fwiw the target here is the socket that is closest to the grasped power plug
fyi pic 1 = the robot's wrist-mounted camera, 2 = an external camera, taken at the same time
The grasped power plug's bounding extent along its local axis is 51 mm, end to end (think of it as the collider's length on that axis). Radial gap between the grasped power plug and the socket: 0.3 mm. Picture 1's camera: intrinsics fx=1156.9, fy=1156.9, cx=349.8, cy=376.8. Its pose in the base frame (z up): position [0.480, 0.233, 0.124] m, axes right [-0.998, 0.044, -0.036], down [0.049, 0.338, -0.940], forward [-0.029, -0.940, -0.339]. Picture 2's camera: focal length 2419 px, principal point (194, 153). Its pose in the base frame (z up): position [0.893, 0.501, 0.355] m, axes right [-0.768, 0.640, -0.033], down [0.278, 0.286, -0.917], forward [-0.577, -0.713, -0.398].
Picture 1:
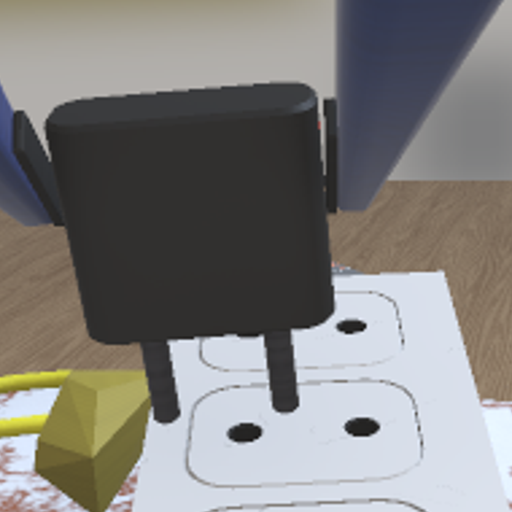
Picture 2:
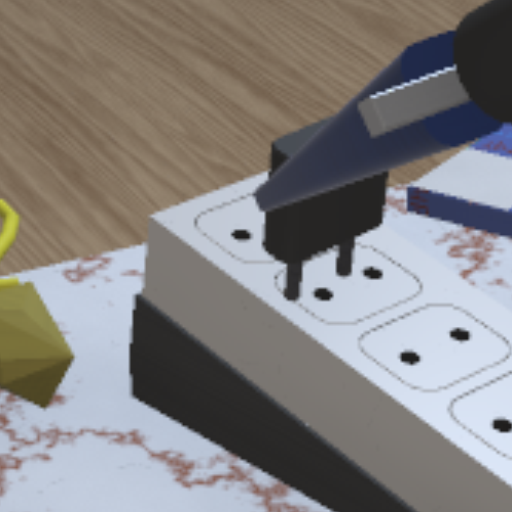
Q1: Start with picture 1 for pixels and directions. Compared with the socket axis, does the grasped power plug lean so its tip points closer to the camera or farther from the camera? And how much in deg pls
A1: 0°

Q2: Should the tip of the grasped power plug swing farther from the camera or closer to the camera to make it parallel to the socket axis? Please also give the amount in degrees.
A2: 0°

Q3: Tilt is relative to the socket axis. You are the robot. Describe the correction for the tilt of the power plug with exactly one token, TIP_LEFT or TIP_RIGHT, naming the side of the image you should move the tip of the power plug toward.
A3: TIP_LEFT
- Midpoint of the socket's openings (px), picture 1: (303, 429)
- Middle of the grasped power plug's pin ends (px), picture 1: (226, 413)
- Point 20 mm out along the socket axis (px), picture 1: (297, 320)
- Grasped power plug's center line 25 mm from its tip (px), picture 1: (206, 272)
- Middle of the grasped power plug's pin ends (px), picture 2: (317, 285)
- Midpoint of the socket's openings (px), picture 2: (348, 283)
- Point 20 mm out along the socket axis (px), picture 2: (357, 224)
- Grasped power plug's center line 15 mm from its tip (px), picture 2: (322, 241)
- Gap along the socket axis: 3.9 mm
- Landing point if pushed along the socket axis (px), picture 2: (316, 297)
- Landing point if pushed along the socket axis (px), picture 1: (228, 433)
